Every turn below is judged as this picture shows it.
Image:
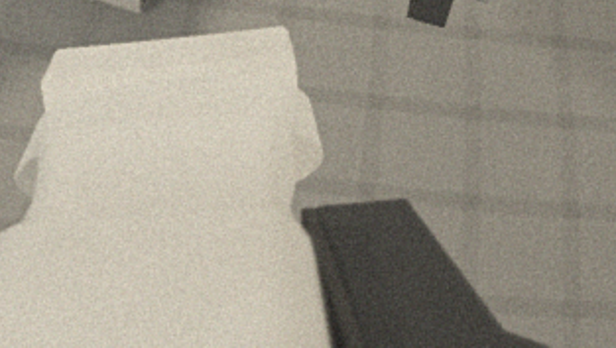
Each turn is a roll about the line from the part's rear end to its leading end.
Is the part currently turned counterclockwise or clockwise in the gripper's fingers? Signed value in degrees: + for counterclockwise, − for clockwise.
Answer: 7
